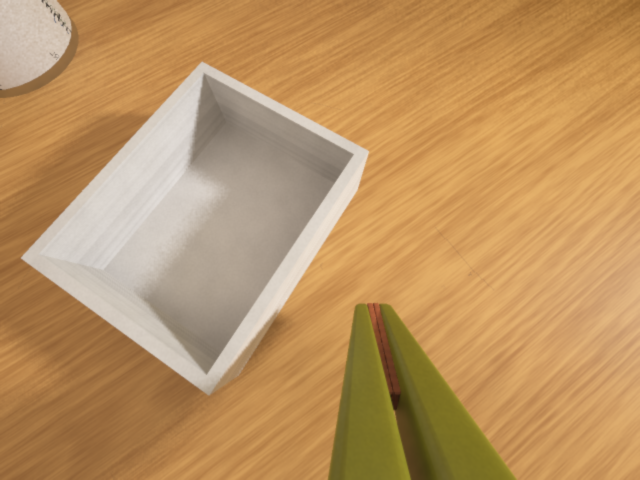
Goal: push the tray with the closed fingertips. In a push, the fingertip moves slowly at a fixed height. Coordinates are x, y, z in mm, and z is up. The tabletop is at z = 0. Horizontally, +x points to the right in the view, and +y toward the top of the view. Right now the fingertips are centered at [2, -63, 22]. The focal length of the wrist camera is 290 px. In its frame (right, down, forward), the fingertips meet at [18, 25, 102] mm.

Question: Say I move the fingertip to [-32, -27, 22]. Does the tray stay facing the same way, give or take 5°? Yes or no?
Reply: No

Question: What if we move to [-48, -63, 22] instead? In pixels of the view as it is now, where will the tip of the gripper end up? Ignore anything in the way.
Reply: [231, 310]

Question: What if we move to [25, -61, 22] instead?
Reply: [438, 305]

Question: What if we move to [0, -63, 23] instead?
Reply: [367, 310]

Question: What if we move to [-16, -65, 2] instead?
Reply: [322, 316]

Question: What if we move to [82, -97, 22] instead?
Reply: [624, 417]
